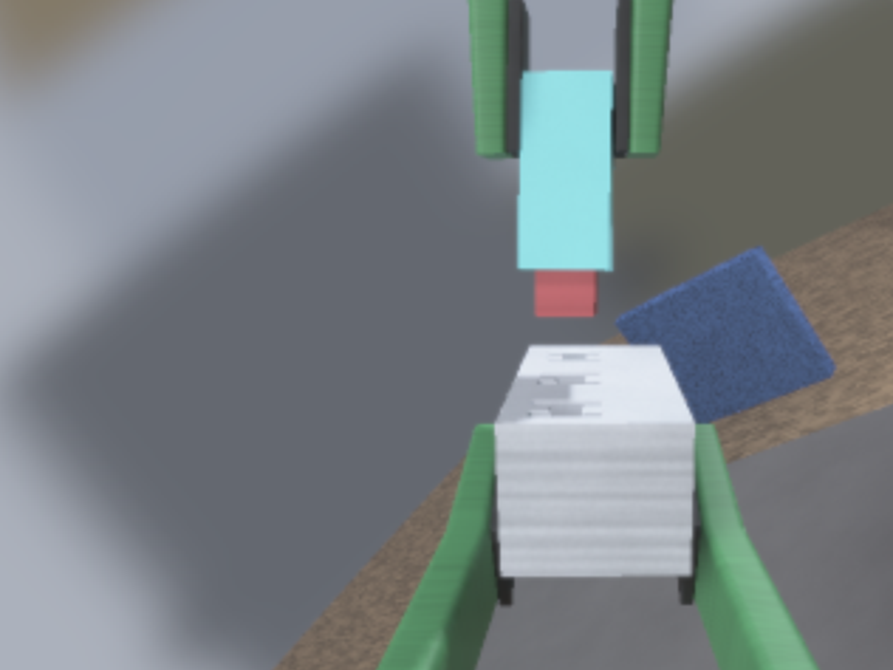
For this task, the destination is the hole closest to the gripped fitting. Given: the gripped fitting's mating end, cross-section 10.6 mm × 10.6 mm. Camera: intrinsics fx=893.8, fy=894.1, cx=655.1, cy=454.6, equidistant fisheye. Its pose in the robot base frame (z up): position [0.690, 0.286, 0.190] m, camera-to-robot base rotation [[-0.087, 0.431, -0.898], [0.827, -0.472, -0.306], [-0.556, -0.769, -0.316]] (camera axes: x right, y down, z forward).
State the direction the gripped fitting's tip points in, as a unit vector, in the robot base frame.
[0.25, -0.53, -0.81]
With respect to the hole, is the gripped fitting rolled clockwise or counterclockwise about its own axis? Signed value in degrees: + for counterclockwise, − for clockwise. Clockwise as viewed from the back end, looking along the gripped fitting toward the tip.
-3
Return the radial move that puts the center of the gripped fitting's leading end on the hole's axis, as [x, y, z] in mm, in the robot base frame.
[1.7, 1.0, -0.3]
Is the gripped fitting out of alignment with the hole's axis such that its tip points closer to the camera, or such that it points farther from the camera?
Closer
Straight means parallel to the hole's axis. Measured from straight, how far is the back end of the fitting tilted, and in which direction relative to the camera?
5°, away from the camera
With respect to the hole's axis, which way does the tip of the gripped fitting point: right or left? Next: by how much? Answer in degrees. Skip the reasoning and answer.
0°
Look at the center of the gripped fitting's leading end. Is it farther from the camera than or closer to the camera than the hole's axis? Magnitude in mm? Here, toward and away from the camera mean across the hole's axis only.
Can't tell exactly from this view: somewhere between 3.0 mm closer and 9.0 mm farther. I'd look again from closer, or from another side.
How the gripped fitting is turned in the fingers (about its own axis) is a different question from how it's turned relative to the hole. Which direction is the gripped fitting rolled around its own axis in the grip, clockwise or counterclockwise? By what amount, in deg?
Clockwise, 3°
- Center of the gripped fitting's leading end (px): x=567, y=316
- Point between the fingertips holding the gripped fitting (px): x=569, y=155
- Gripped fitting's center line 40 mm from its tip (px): x=570, y=104
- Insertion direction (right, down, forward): [-0.01, 0.96, 0.27]
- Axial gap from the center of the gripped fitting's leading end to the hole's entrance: 11.4 mm
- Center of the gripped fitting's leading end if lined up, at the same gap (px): x=570, y=317
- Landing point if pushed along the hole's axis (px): x=567, y=376
